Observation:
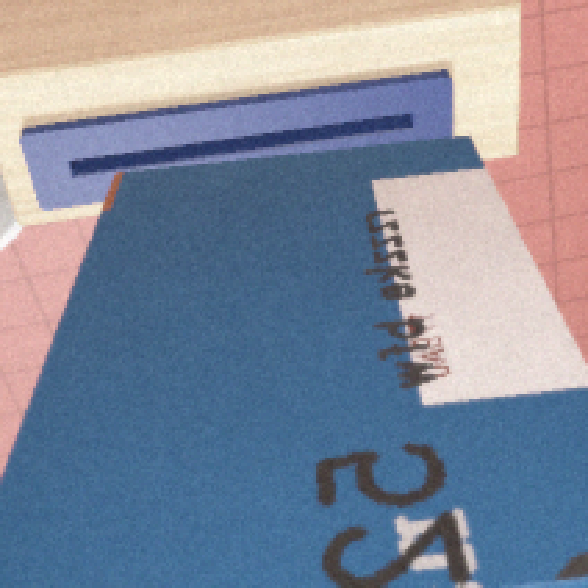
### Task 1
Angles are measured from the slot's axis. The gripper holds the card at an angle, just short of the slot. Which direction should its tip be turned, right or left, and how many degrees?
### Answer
Left, 3 degrees
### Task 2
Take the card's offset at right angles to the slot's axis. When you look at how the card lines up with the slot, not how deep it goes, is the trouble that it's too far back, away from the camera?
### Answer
No
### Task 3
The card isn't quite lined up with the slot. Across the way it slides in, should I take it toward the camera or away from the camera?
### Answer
away
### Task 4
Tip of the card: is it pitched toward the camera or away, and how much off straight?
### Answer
Away, 21°
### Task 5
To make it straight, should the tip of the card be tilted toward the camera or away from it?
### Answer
The tip should be tilted 21° toward the camera.
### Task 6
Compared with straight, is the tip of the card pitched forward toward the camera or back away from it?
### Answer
The tip is pitched back away from the camera.
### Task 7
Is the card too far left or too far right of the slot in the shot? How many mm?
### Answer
Right, 7.5 mm
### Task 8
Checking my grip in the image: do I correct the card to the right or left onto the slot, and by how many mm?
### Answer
Left, 7.5 mm
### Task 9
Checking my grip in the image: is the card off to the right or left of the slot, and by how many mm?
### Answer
Right, 7.5 mm
